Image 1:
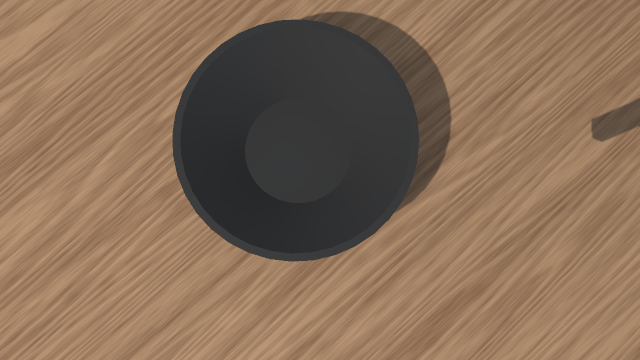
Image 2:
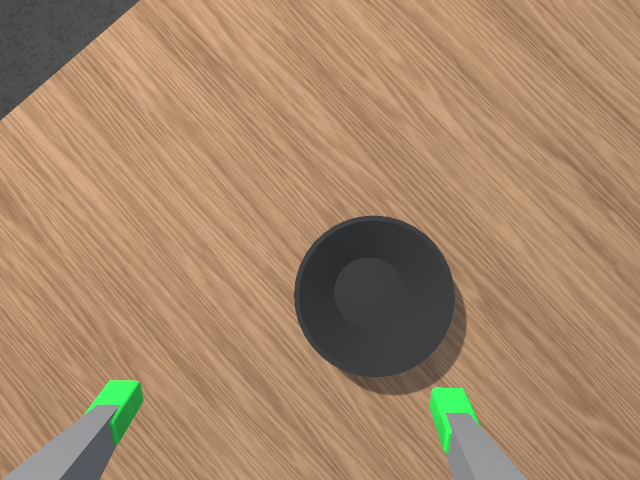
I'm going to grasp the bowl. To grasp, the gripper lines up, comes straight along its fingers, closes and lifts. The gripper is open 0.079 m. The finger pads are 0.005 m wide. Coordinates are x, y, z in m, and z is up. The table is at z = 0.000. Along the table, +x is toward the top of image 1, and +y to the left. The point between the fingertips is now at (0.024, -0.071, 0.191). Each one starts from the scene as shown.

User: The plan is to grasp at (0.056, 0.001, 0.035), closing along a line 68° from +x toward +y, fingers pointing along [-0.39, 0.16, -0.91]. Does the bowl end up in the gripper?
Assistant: No

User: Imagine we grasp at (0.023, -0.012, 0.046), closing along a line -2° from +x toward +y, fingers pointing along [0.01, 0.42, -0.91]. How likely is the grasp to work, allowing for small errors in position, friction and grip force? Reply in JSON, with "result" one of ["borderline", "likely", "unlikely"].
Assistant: {"result": "unlikely"}

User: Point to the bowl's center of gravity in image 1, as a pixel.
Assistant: (297, 145)

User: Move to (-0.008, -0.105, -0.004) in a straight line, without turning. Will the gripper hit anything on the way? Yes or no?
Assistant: Yes
